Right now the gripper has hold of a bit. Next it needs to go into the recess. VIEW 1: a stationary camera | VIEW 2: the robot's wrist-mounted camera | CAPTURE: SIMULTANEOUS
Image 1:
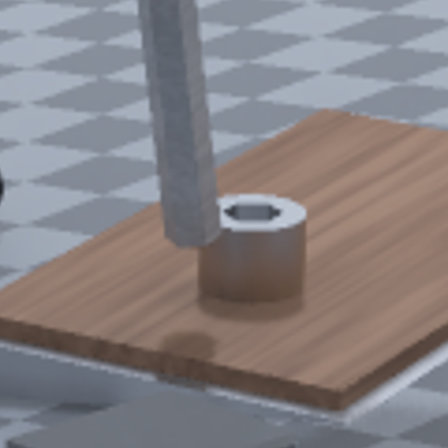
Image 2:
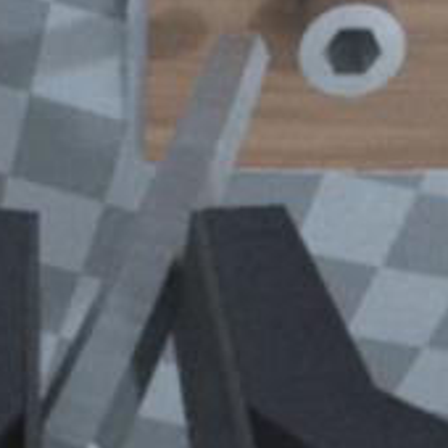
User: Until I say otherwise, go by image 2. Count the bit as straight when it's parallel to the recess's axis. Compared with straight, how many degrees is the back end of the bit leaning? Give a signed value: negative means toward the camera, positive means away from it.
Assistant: -3°

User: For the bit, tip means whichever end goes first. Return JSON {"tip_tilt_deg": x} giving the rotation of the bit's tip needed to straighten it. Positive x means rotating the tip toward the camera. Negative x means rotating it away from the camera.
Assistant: {"tip_tilt_deg": 3}

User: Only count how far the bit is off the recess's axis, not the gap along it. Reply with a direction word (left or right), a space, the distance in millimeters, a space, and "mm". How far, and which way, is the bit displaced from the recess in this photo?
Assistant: left 12.3 mm

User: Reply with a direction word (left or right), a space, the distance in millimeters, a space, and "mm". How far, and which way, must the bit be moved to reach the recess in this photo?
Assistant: right 12.3 mm

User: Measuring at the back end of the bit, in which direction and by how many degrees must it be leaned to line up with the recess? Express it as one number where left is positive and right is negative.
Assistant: -11°

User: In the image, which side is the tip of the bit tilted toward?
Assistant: Right
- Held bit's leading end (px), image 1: (194, 237)
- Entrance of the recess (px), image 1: (252, 212)
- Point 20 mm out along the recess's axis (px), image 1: (255, 42)
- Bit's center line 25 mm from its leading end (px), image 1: (170, 38)
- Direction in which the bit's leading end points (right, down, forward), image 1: [0.09, 0.82, 0.56]
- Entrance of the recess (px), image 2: (352, 51)
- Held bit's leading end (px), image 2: (241, 49)
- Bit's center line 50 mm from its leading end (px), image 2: (86, 414)
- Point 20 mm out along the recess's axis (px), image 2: (376, 165)
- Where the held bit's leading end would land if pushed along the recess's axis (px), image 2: (241, 45)
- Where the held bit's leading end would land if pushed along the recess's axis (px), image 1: (193, 243)
